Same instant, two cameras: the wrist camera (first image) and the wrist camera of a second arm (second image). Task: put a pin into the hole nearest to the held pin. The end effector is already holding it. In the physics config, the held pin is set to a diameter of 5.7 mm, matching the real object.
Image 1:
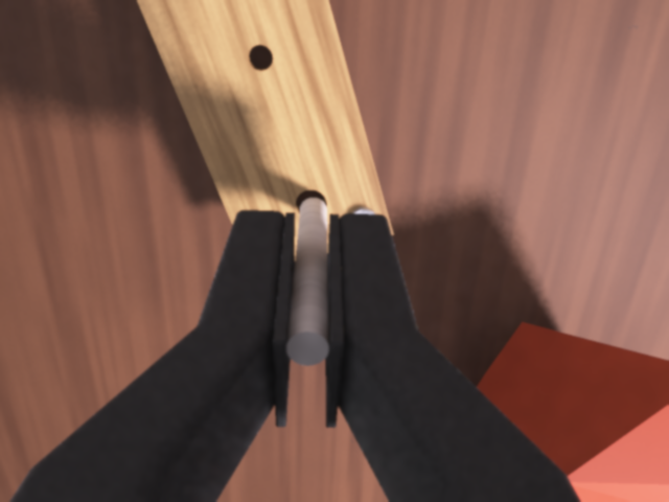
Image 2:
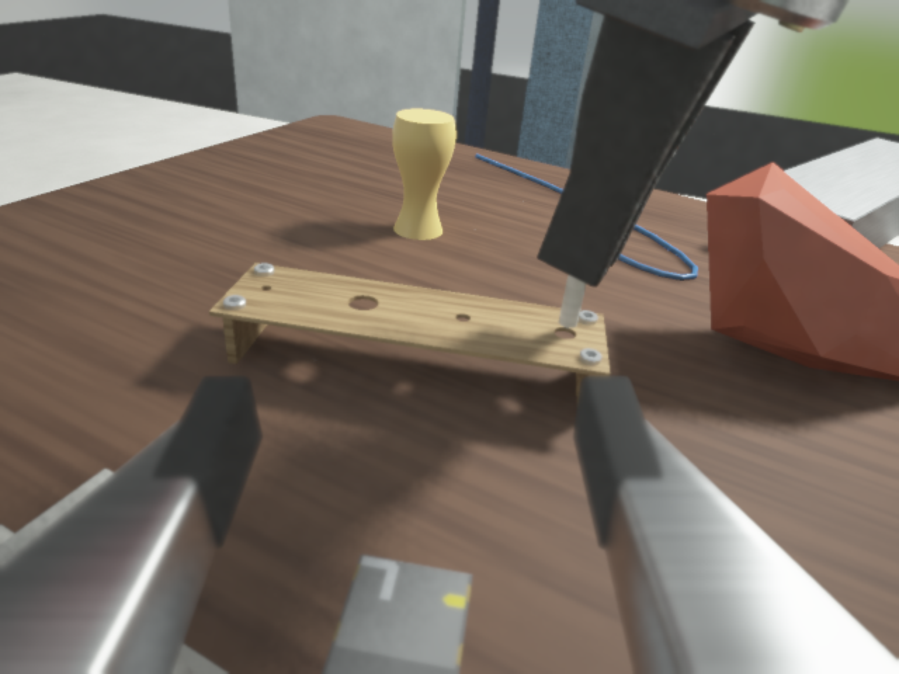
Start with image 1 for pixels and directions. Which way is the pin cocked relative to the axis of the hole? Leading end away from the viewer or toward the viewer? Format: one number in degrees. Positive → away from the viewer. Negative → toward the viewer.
0

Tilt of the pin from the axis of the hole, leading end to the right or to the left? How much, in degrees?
0 deg

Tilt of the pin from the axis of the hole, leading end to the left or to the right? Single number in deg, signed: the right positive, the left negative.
0
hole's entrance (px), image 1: (311, 204)
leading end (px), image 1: (313, 210)
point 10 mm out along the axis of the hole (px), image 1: (310, 223)
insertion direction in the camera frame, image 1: [-0.02, -0.45, 0.89]
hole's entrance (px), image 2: (565, 333)
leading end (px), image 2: (567, 323)
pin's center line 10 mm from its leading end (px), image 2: (573, 294)
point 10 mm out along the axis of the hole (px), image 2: (571, 304)
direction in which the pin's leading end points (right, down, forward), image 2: [-0.08, 0.84, 0.54]
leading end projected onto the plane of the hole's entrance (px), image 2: (565, 332)
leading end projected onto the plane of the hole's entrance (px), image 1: (313, 204)
